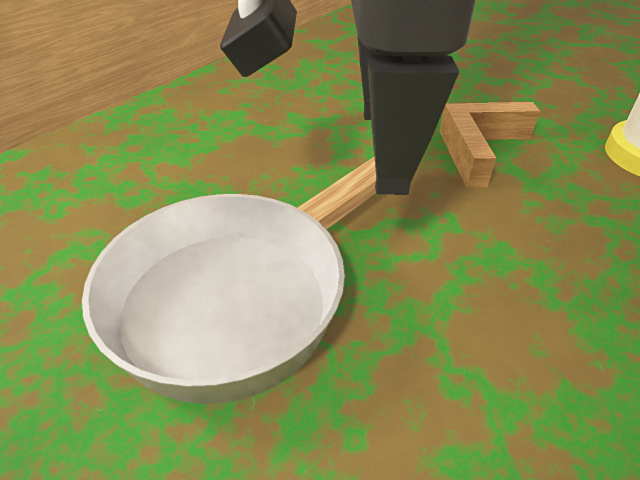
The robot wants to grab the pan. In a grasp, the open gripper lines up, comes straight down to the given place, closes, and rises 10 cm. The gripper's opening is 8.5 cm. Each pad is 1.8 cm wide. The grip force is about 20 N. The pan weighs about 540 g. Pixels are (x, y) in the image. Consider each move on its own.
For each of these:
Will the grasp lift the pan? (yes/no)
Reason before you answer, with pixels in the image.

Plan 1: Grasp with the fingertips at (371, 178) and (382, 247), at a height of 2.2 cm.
Way in: a finger hits the pan at (360, 165).
Answer: no

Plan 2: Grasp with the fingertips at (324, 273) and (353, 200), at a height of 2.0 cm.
Way in: a finger hits the pan at (338, 261).
Answer: no
